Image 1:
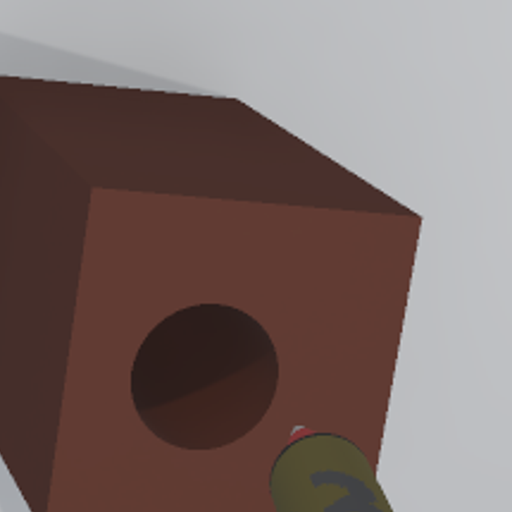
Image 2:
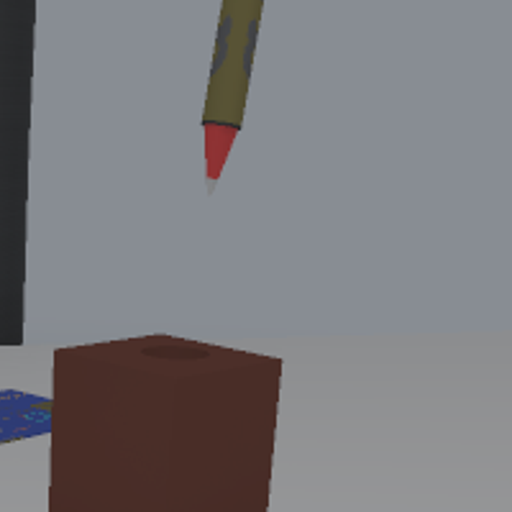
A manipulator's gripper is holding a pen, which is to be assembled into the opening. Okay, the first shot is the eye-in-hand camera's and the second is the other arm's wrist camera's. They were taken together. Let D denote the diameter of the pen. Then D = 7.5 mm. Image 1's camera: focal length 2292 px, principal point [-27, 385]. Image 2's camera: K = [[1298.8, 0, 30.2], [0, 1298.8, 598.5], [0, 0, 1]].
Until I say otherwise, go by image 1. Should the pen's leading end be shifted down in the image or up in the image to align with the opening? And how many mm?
down, 4.9 mm

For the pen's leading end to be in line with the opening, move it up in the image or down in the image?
down

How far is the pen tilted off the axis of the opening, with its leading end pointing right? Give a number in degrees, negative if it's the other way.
10
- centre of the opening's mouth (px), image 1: [205, 377]
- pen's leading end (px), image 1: [298, 429]
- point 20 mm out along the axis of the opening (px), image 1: [266, 446]
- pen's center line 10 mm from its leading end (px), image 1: [315, 470]
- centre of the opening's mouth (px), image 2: [175, 352]
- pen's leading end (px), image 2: [209, 196]
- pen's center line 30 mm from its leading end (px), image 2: [238, 27]
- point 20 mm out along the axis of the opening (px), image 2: [182, 250]
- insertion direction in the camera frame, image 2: [-0.03, 0.93, 0.37]
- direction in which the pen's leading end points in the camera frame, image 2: [-0.14, 0.96, 0.25]
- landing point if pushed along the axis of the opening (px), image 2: [197, 355]
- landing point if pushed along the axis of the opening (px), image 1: [198, 326]

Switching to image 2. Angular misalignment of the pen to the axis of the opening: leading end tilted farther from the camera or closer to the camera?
closer

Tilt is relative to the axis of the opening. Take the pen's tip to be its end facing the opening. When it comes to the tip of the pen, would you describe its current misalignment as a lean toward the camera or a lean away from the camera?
Toward
